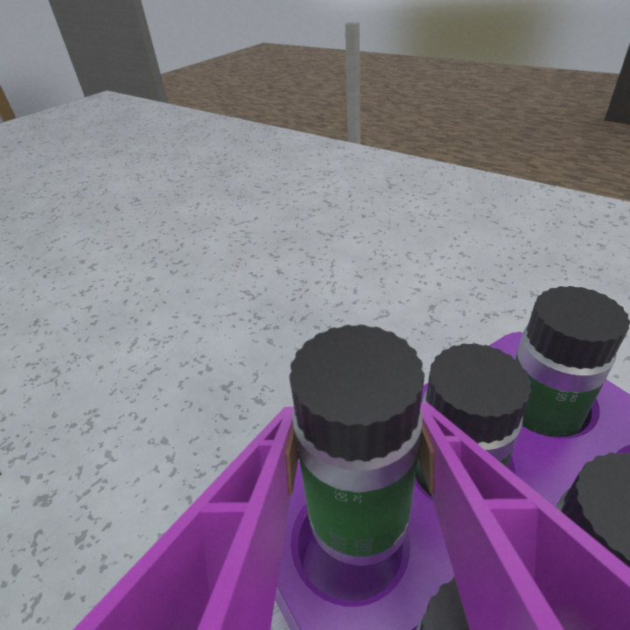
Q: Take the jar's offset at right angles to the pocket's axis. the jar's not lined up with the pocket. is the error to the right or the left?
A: to the right
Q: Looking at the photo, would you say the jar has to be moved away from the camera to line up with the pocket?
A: No
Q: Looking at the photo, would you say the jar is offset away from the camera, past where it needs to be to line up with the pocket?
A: Yes
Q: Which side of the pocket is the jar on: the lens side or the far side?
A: the far side
